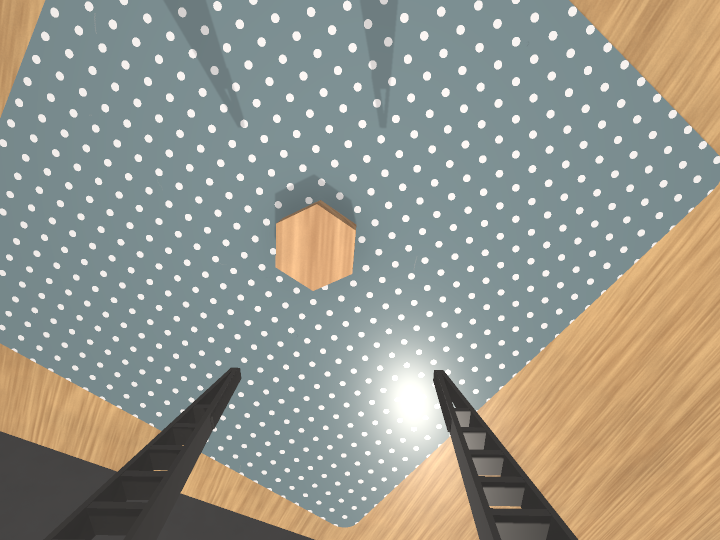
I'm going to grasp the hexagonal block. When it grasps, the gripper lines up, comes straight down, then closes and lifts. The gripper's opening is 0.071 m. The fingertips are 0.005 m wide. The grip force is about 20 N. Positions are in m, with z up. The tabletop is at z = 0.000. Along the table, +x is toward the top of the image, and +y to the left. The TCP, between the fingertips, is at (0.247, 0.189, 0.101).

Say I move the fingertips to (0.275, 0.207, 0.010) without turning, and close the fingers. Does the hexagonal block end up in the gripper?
Yes

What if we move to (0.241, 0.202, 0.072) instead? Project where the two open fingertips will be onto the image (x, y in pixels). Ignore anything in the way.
(234, 347) and (391, 348)

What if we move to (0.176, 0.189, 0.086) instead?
(267, 481) and (417, 483)

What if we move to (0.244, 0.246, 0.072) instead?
(138, 340) and (295, 342)

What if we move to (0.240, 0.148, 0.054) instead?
(354, 328) and (497, 330)

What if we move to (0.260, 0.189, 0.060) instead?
(267, 296) and (419, 298)

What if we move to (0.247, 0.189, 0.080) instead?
(257, 343) and (424, 344)

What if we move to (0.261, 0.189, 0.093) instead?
(245, 329) and (432, 331)

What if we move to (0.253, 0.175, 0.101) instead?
(277, 359) and (473, 361)
